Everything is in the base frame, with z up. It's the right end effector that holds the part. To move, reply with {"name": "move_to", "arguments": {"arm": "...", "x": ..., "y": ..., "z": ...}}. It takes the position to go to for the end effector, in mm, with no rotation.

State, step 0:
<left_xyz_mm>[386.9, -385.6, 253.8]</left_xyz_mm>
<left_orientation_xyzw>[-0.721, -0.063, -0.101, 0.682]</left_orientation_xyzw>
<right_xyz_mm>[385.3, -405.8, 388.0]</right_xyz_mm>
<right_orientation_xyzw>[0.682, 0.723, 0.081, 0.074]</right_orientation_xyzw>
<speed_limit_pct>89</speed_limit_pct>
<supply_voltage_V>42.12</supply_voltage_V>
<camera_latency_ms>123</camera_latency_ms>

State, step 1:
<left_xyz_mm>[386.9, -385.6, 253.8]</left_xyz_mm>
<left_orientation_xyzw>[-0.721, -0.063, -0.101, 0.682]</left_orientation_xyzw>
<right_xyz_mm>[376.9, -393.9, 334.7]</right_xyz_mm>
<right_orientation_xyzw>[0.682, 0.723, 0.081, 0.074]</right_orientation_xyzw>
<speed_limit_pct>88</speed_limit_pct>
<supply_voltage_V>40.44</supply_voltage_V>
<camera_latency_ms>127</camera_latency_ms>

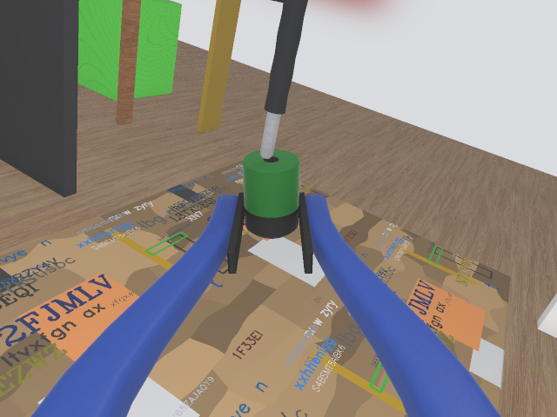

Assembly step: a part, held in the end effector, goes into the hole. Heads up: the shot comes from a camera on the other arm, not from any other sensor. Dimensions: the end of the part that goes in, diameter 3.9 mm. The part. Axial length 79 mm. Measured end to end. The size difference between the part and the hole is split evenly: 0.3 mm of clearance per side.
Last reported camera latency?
127 ms
